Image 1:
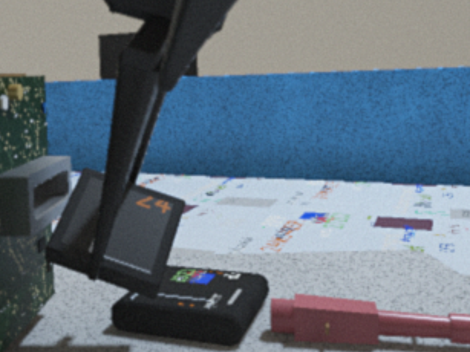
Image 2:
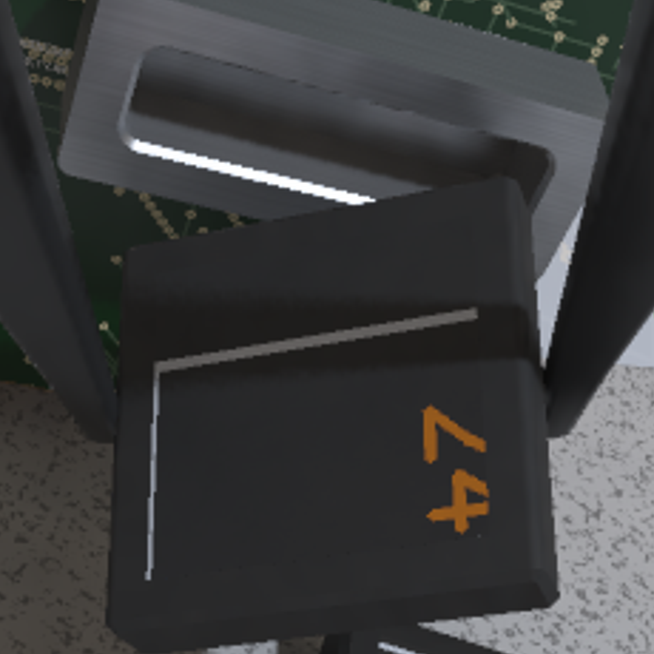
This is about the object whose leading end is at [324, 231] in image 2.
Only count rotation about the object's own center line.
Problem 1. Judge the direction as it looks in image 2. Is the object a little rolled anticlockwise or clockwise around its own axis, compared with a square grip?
Anticlockwise

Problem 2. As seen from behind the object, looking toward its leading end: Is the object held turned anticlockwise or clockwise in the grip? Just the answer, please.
Anticlockwise

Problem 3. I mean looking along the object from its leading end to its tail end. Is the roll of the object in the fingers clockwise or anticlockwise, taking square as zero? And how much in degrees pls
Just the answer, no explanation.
Clockwise, 18°

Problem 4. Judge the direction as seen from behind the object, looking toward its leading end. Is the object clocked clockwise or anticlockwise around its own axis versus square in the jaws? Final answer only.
Anticlockwise
